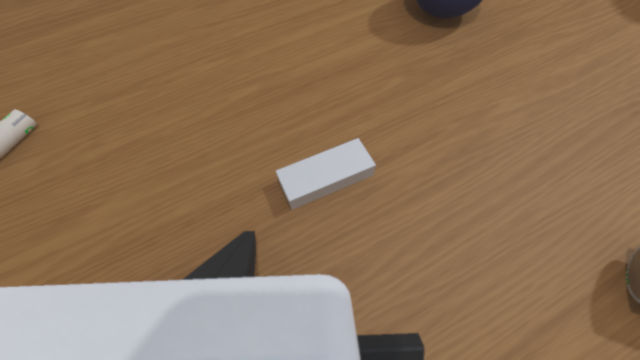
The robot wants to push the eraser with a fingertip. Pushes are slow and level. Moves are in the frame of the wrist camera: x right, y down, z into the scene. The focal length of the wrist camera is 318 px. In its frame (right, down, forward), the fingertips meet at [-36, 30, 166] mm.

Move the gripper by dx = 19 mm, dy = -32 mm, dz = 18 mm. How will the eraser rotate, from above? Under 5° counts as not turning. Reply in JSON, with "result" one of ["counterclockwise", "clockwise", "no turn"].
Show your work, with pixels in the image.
The push goes from [250, 237] to [289, 175].
In the image, it goes mostly up.
The center of mass is at [325, 173].
The push's line passes left of the center of mass.
Pushing up, left of the center of mass, turns it clockwise.
Answer: {"result": "clockwise"}

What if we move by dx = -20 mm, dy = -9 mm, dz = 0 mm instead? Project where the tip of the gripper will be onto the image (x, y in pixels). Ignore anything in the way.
[212, 220]

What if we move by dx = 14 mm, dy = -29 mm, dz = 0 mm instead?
[277, 181]

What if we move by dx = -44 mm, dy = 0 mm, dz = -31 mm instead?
[131, 250]

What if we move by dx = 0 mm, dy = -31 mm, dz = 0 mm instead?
[250, 177]
